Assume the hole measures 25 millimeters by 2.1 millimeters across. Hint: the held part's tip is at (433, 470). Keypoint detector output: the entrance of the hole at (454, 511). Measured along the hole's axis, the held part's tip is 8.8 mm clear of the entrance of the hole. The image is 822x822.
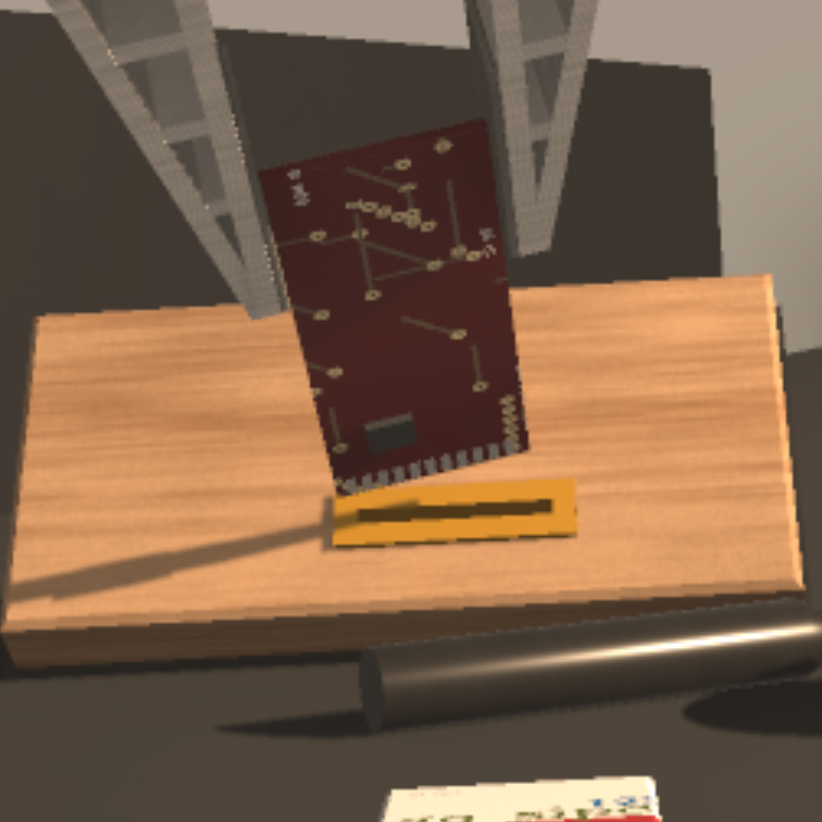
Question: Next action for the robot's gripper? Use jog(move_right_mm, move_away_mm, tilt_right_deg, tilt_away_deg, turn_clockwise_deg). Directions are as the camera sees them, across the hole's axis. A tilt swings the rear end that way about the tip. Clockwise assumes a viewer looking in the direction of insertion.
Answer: jog(1.7, -1.3, 0, 0, 12)
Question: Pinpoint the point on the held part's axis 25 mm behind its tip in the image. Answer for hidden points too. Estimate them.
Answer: (412, 361)
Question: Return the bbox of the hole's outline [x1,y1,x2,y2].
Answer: [356, 499, 553, 524]
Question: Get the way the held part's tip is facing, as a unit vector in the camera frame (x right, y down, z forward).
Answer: [0.08, 0.63, 0.77]
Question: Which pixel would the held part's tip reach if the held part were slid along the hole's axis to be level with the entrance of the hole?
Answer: (439, 505)
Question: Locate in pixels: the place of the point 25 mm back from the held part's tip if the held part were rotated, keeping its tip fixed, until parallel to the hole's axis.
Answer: (413, 362)
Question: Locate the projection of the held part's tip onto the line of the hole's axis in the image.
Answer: (448, 476)
